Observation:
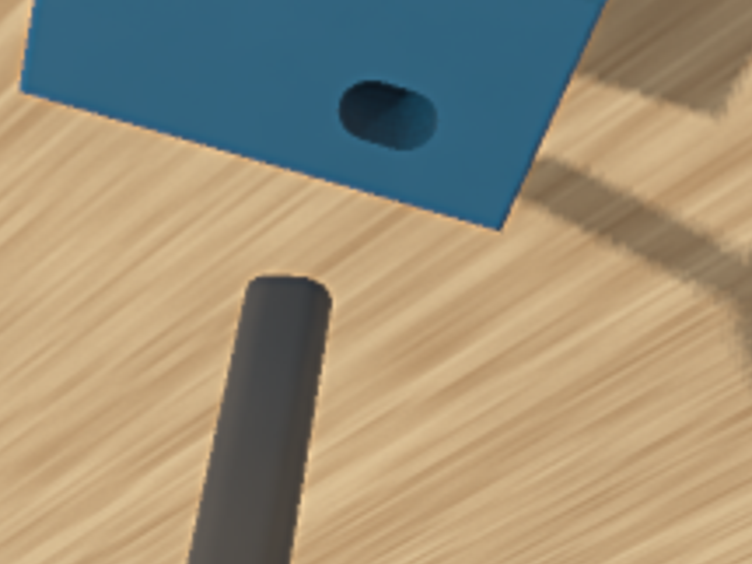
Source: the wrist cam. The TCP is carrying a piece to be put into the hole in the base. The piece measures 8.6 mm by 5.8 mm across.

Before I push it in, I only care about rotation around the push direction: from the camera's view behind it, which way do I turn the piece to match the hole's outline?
Clockwise

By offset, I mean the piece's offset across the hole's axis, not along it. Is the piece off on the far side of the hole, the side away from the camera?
Yes

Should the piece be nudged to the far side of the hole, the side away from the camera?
No

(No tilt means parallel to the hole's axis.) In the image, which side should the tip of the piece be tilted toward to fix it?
Left

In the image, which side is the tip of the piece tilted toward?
Right

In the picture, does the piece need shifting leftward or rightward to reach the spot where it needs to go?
It needs shifting rightward.
